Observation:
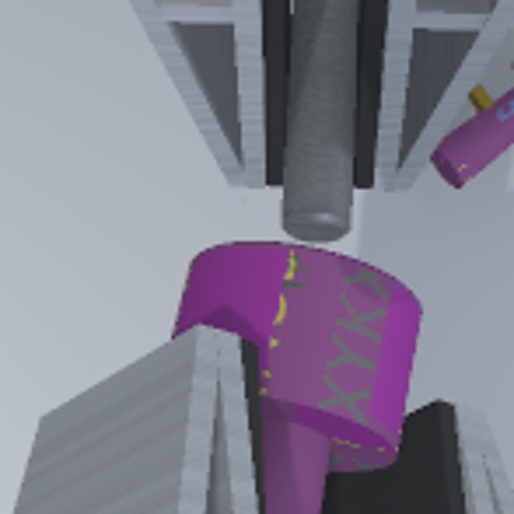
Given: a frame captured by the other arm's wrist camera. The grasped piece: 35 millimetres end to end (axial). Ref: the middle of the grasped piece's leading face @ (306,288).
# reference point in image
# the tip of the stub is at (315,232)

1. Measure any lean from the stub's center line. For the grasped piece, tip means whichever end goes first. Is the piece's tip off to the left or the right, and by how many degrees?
The right, 8.7°

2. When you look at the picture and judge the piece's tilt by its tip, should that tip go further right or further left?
The tip should go further left.

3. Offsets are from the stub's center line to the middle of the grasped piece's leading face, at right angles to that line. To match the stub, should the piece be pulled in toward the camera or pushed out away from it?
Pushed out

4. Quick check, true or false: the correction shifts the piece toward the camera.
False

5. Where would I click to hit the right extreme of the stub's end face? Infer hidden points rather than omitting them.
(344,233)

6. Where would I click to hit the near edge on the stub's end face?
(316,221)

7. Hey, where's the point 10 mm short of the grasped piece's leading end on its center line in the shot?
(277,424)

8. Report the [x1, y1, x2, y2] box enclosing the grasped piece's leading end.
[190, 239, 422, 332]

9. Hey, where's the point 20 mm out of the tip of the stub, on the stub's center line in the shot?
(304,476)

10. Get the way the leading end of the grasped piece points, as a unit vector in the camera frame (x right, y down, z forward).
[0.18, -0.88, 0.44]

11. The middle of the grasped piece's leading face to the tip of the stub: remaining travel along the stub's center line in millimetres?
10 mm

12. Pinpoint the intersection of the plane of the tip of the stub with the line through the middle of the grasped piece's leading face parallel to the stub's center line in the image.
(312,158)

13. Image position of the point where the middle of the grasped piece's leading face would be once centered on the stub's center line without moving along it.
(310,351)
